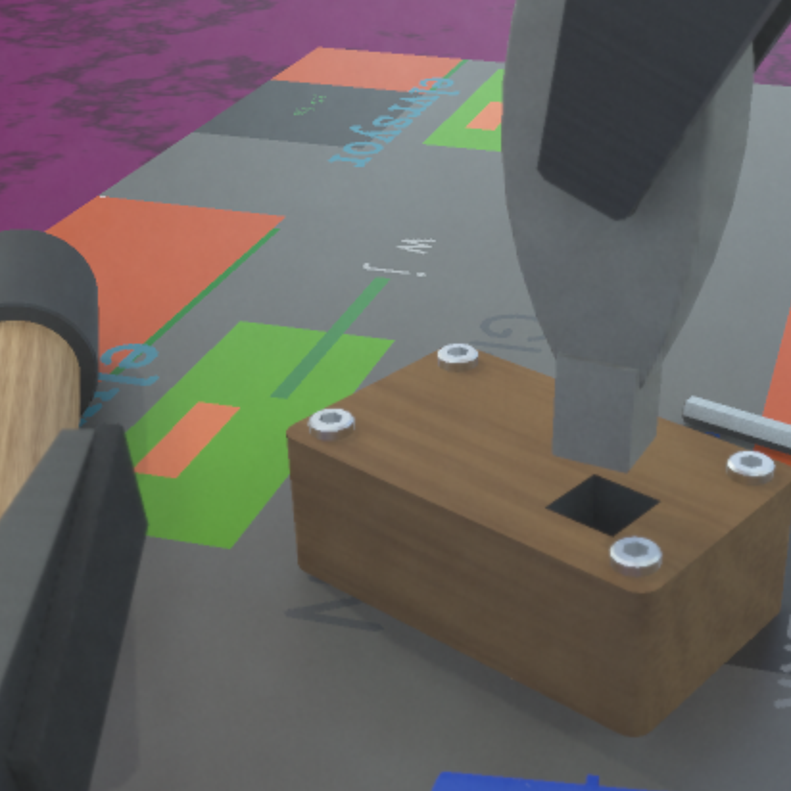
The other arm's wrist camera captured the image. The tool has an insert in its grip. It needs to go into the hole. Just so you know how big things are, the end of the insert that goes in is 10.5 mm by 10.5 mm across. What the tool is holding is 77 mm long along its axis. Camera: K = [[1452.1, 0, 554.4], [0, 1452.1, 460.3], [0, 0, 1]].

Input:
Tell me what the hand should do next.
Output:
Roll the insert 14.8 deg clockwise, as seen from its rear end. Then guide it straight in.
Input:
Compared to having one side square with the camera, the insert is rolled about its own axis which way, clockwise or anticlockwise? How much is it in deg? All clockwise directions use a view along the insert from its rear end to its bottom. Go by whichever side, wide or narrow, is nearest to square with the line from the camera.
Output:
clockwise, 19.3 deg
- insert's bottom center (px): [604, 447]
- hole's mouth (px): [603, 504]
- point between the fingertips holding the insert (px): [617, 167]
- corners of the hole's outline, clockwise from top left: [544, 507], [594, 473], [661, 501], [612, 537]
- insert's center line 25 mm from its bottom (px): [616, 268]
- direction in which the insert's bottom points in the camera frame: [-0.04, 0.87, 0.49]
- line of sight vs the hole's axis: 57.7 deg
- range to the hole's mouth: 19.4 cm
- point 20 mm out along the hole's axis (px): [608, 371]
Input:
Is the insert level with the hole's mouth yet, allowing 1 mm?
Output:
no
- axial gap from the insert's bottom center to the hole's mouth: 8.8 mm
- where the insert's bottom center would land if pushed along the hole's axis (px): [602, 504]
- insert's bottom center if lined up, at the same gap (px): [605, 447]
